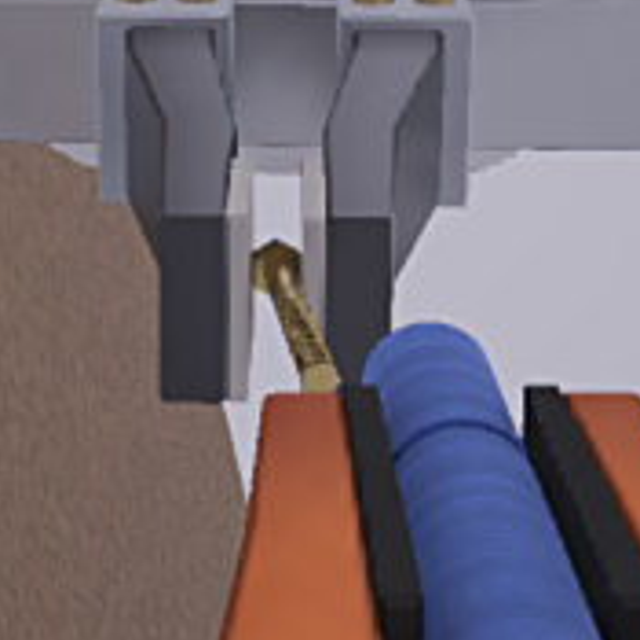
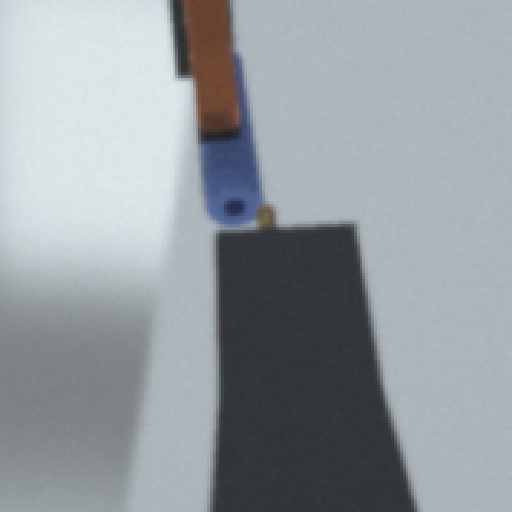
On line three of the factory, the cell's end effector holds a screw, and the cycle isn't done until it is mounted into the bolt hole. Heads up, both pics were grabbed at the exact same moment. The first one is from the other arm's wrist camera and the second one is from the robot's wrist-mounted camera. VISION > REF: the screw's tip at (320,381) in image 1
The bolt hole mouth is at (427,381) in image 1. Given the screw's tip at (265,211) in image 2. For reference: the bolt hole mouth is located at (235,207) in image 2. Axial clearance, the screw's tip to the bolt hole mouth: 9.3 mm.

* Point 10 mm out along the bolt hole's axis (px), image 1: (411,327)
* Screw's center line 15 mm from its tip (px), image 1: (289,303)
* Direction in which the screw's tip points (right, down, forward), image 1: [0.13, 0.22, -0.97]
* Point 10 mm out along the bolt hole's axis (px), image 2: (240,251)
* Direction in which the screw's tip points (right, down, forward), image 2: [-0.01, -0.51, 0.86]
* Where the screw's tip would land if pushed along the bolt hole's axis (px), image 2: (259,171)
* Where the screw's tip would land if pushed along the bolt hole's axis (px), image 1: (327,434)
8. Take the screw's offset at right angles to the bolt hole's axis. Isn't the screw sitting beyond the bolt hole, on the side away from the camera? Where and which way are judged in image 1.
Yes
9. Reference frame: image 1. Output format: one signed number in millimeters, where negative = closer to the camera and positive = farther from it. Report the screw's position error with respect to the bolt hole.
2.6
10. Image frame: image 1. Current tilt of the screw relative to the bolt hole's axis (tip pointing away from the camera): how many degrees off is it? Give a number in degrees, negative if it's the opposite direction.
4
